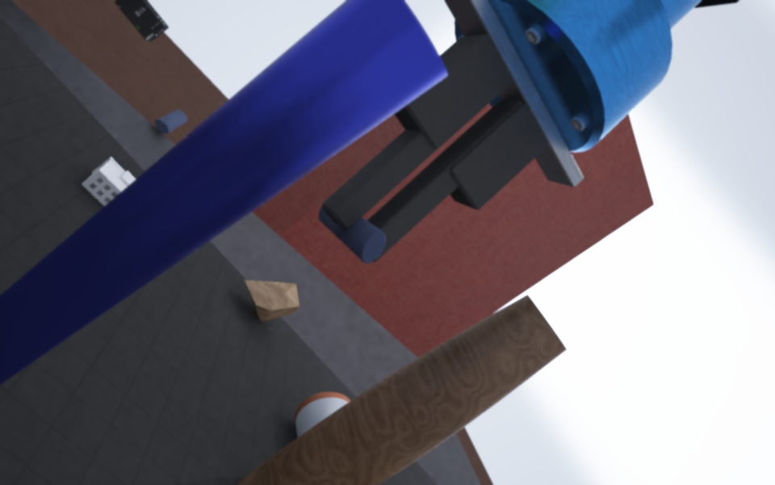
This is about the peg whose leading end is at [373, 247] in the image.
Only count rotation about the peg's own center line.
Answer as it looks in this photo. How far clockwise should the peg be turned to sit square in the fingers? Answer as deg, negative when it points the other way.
19
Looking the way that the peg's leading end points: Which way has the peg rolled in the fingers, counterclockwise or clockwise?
Clockwise
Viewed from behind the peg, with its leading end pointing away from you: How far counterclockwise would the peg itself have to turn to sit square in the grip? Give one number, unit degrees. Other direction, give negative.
19
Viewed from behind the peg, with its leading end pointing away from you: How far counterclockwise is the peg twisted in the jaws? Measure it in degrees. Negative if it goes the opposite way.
-19
